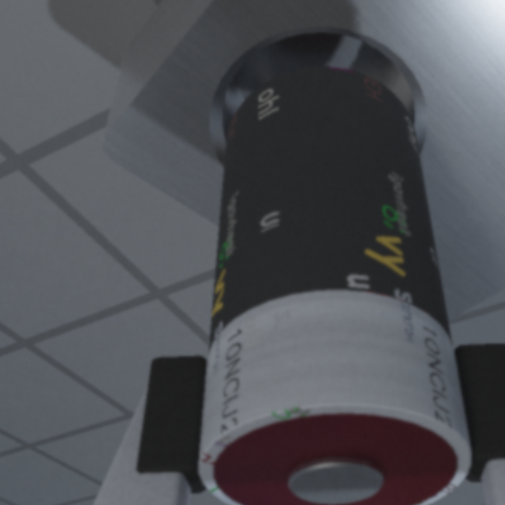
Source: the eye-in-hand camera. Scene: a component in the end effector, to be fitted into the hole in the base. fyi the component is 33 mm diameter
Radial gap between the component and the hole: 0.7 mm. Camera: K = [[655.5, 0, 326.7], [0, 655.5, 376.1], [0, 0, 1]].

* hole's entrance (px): (319, 134)
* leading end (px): (321, 155)
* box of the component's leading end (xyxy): [225, 65, 416, 225]
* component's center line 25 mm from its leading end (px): (326, 260)
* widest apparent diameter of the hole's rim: 195 px
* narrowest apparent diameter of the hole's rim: 168 px
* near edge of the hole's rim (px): (315, 39)
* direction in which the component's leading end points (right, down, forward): [-0.03, -0.83, 0.56]
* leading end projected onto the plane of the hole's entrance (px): (320, 136)
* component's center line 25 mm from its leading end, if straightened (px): (325, 260)
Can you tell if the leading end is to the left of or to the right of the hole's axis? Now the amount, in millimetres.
0 mm
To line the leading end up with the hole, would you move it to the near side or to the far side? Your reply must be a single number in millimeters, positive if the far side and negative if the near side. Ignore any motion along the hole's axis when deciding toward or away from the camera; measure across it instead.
-1
